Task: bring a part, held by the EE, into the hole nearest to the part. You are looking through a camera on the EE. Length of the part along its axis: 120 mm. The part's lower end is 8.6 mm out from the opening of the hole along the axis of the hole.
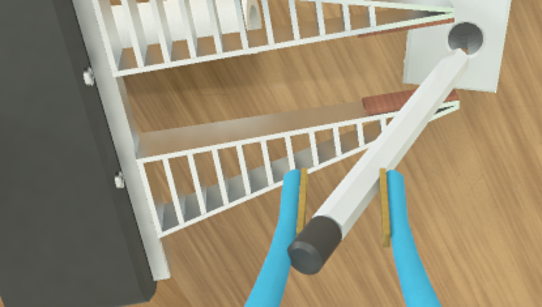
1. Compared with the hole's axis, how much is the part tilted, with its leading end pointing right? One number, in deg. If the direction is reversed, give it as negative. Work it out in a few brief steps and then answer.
Leading end at (466, 49)
50 mm back along its center line: (415, 114)
If it were straight, that would be at (472, 114)
The difference has a component of 57.0 px left
At about 3.81 px/mm, that's 57.0 / 3.81 = 15.0 mm
Its tail end leans asin(15.0 / 50) = 17° that way, so its leading end points right
Answer: 17

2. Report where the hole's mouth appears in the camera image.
(465, 40)

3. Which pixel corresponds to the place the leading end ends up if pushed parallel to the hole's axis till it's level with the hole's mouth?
(465, 40)

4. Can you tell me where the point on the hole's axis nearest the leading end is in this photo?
(466, 49)
